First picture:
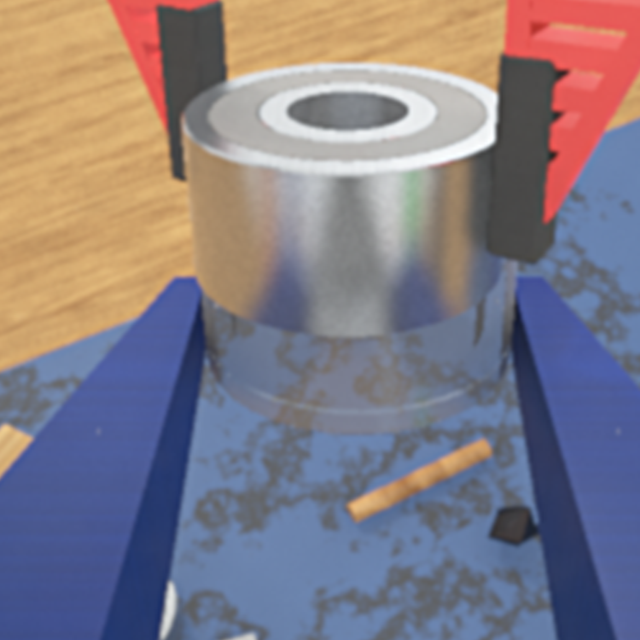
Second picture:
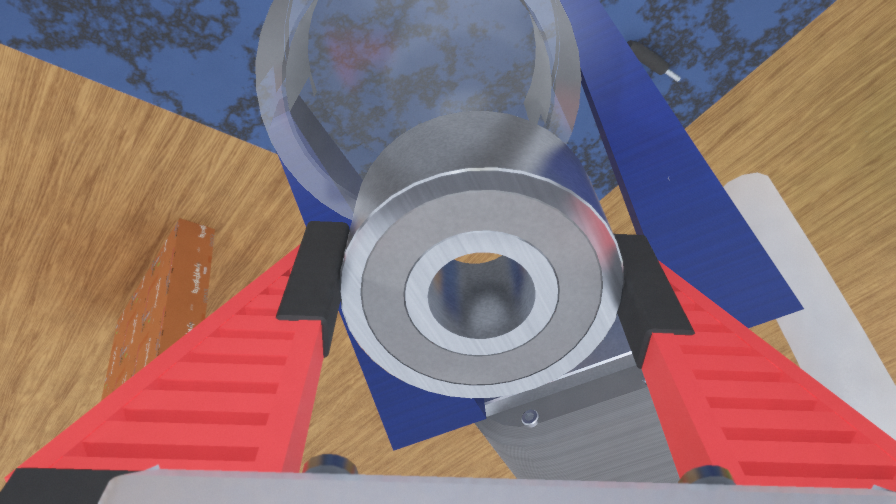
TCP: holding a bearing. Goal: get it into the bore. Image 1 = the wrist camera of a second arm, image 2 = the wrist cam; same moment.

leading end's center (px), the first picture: [348, 255]
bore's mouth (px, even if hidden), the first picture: [358, 202]
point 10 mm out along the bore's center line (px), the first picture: [358, 147]
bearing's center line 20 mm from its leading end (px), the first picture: [347, 127]
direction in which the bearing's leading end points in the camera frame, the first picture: [0.00, 0.89, 0.46]
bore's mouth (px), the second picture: [419, 97]
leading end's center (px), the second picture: [475, 225]
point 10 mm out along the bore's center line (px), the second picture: [417, 119]
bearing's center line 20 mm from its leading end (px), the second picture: [480, 288]
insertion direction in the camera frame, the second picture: [-0.01, -0.54, 0.84]
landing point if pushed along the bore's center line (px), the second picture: [474, 217]
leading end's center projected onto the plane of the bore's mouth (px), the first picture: [348, 273]
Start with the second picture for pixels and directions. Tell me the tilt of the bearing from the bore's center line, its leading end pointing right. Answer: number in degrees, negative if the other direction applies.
0
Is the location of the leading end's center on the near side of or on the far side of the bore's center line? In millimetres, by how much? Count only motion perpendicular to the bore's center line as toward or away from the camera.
far side, 24.1 mm
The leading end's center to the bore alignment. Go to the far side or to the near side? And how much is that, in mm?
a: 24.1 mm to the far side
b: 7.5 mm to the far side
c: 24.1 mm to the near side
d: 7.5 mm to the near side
c
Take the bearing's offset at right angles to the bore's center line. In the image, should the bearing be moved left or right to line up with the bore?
Left
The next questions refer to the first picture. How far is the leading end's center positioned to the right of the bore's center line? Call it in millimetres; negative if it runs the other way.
-1.5
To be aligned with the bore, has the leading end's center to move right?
yes
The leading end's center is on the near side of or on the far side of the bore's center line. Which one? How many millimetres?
near side, 25.9 mm
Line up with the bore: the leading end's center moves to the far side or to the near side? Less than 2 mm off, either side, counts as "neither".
far side
